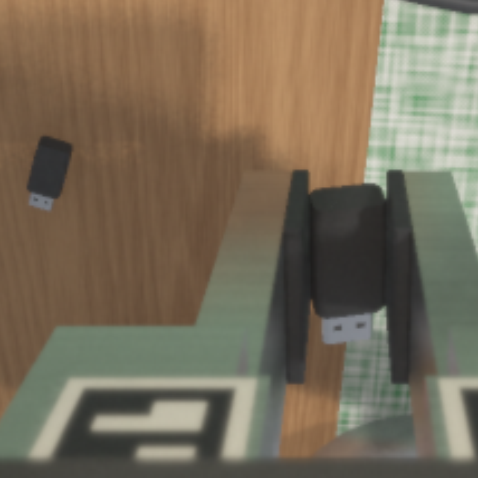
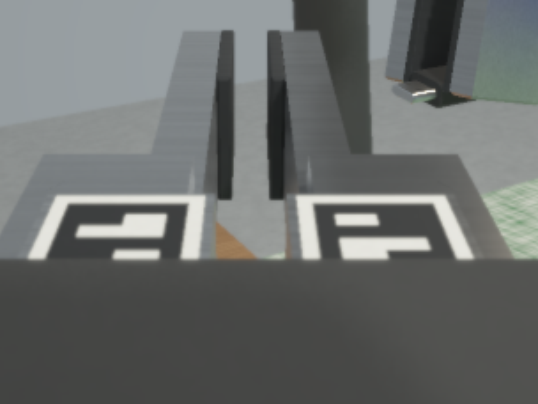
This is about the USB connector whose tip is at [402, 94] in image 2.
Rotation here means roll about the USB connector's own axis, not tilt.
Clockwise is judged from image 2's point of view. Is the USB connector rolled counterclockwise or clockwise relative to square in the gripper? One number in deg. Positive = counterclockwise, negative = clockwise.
-11.2
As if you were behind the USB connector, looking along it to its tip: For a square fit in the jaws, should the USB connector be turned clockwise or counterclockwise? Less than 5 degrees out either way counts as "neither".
Clockwise
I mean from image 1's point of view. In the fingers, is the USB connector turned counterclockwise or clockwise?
Counterclockwise
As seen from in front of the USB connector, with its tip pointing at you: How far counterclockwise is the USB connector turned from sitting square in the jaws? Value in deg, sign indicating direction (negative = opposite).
-11.2
